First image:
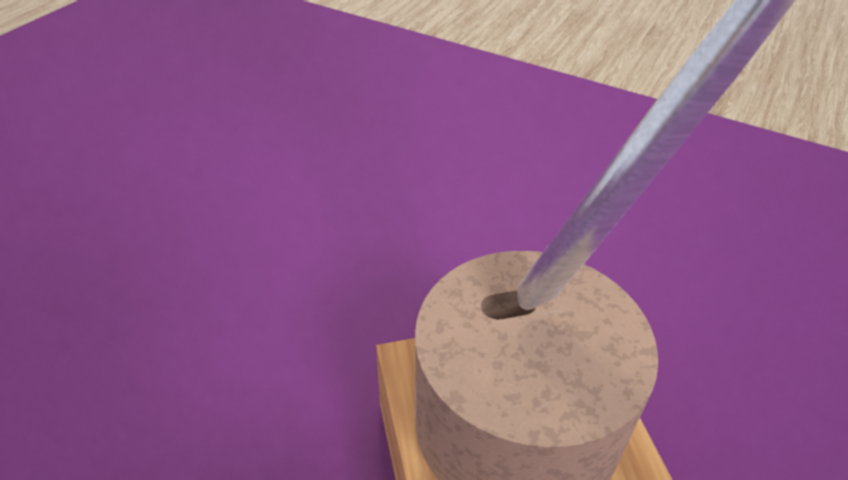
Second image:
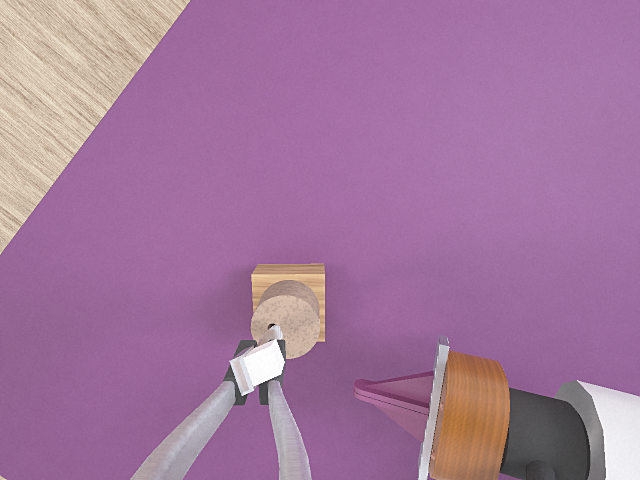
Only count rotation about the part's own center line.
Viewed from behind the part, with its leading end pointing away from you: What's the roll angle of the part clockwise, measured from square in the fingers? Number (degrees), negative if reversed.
-22

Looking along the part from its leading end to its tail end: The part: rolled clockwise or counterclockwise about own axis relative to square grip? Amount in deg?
clockwise, 22°

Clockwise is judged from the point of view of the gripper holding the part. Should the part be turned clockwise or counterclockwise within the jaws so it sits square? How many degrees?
clockwise, 22°
